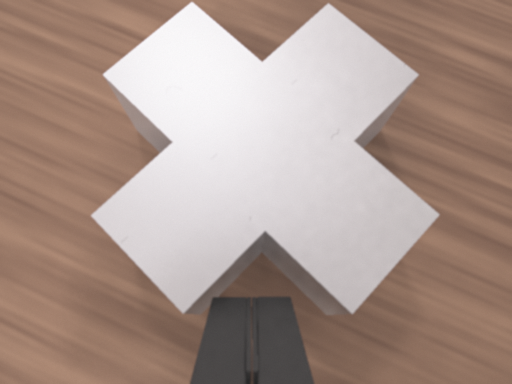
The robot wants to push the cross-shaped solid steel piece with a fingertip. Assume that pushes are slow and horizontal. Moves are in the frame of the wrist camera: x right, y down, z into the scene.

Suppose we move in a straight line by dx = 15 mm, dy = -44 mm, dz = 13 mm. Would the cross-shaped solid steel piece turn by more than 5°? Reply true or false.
true

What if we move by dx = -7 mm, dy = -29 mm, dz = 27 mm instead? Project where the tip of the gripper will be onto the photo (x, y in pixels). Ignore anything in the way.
[228, 201]

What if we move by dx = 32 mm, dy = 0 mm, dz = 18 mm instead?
[370, 308]
